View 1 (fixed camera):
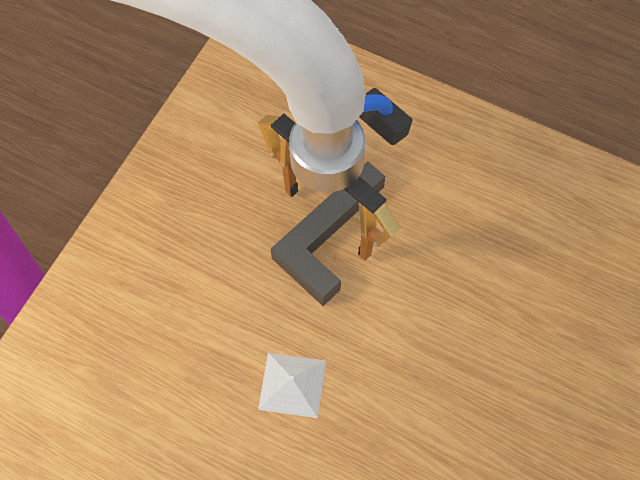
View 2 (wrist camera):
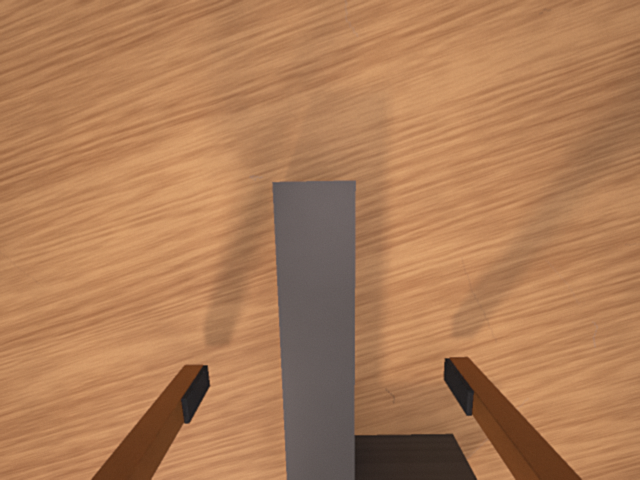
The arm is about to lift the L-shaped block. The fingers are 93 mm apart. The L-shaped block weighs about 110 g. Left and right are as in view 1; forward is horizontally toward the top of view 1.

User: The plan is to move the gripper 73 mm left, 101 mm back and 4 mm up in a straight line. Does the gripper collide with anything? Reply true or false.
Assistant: true
